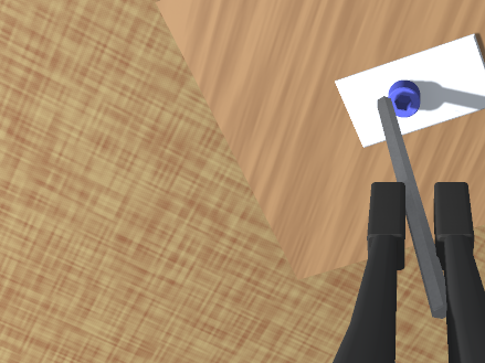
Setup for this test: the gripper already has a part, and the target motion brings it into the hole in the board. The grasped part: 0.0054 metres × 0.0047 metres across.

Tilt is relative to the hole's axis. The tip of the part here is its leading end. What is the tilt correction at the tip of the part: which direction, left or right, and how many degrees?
Right, 14°
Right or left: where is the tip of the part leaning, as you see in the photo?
left
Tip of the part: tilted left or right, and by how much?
Left by 14°
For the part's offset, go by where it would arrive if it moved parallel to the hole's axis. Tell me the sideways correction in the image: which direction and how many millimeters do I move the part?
Right, 7 mm
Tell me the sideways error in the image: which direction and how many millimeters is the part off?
Left, 7 mm
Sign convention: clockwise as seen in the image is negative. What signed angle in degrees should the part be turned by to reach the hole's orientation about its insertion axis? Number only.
20
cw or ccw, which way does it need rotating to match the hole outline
ccw
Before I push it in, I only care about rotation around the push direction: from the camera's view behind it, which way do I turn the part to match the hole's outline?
Counterclockwise
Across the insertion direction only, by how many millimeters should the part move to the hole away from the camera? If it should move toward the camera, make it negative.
+1 mm
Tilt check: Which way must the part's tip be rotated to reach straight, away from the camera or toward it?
The tip must be rotated 14° away from the camera.
